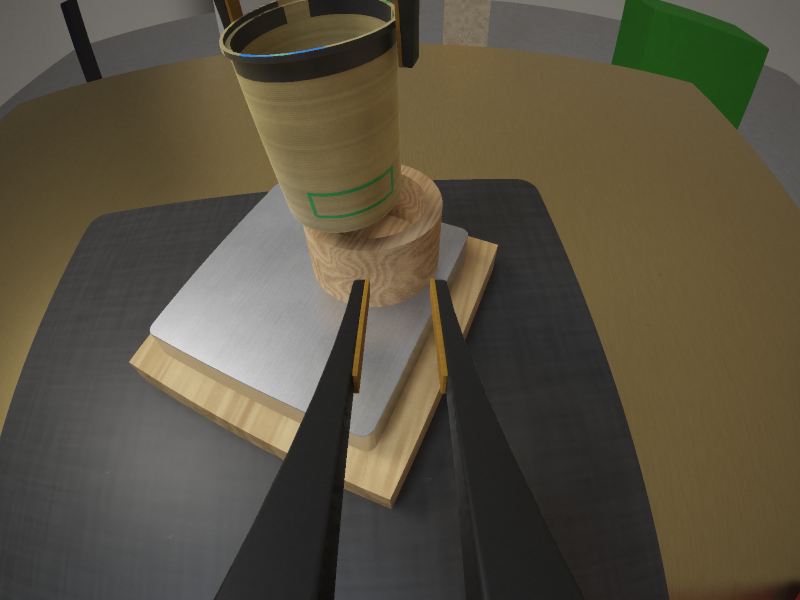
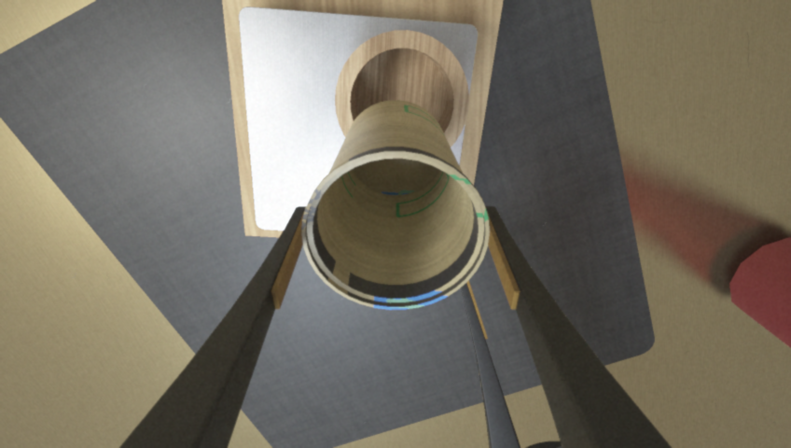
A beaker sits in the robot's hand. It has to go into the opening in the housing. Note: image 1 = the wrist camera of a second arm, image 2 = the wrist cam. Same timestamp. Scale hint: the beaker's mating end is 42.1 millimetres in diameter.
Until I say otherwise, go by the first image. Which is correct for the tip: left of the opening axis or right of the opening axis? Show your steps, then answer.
Tip at [343, 189], opening at [371, 200]
Gap along the axis ≈ 17.1 mm
Pushed straight in, it lands at [348, 224]
Its miss has a component of 25.0 px left
Scale that way ≈ 2.47 px/mm
Offset = 25.0 / 2.47 = 10.1 mm
=> Left
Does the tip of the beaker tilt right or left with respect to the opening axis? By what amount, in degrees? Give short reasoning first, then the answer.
Tip at [343, 189]
50 mm back along its center line: [319, 69]
If it were straight, that would be at [329, 61]
The difference has a component of 9.8 px left
At about 3.38 px/mm, that's 9.8 / 3.38 = 2.9 mm
Its back end leans asin(2.9 / 50) = 3° that way, so its tip points right
=> 3 degrees right
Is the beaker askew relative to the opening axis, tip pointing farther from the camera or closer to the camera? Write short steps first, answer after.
If it were straight, the beaker would be seen about 53° from end-on
It's seen about 48° from end-on
Its back end leans 53 - 48 = 5° closer to the camera, so its tip points farther from the camera
=> Farther
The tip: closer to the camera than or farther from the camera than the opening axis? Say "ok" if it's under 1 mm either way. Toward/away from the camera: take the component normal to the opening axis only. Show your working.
Tip at [343, 189], opening at [371, 200]
Gap along the axis ≈ 17.1 mm
Pushed straight in, it lands at [348, 224]
Its miss has a component of 21.1 px closer to the camera
Scale that way ≈ 1.57 px/mm
Offset = 21.1 / 1.57 = 13.4 mm
=> Closer
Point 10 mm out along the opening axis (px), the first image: [369, 181]
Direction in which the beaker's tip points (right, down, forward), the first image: [0.06, 0.53, 0.85]
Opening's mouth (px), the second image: [402, 104]
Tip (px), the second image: [395, 151]
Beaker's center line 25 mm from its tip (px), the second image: [395, 175]
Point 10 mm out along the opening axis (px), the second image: [402, 108]
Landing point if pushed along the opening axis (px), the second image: [395, 142]
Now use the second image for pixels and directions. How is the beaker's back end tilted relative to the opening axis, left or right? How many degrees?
0 degrees
